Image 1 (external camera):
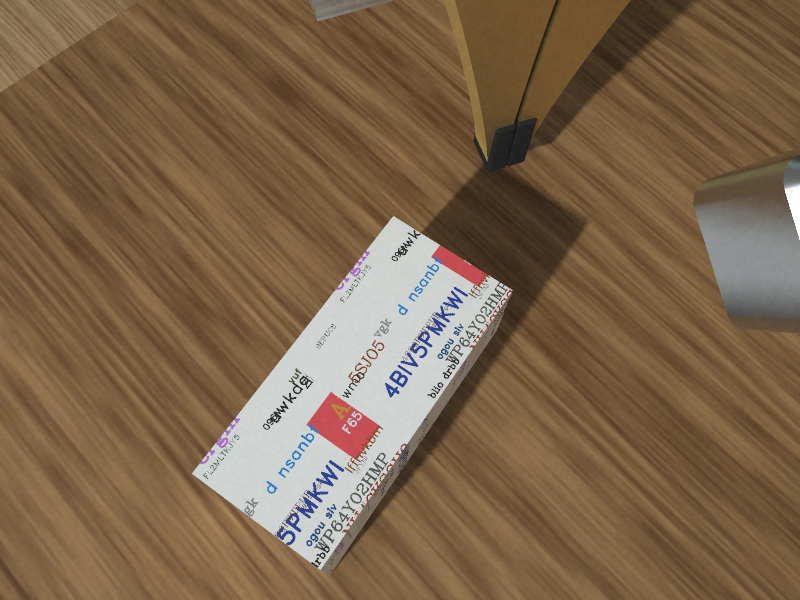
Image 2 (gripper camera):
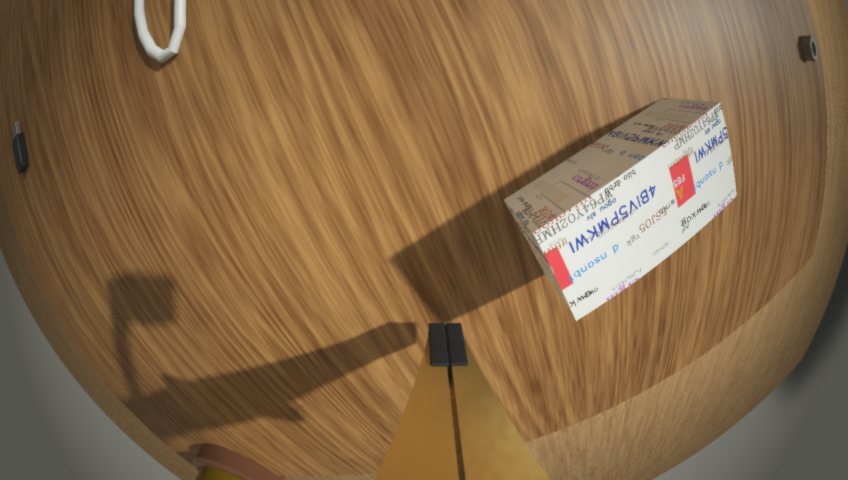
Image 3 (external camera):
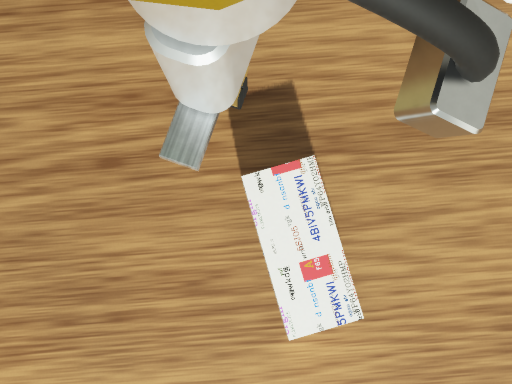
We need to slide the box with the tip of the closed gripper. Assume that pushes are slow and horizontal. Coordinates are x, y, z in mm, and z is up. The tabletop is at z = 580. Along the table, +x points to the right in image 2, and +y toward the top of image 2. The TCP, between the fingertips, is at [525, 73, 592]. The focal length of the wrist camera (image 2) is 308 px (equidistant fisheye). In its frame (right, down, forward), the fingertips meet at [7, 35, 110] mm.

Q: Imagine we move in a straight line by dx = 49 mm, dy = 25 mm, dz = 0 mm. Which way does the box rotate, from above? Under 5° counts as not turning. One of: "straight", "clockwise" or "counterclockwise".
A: counterclockwise

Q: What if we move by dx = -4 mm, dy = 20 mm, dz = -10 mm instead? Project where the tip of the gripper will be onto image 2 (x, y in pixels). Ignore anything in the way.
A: [433, 275]

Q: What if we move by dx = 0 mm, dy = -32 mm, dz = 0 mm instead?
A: [441, 387]

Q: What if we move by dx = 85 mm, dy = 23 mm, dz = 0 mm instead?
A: [651, 272]
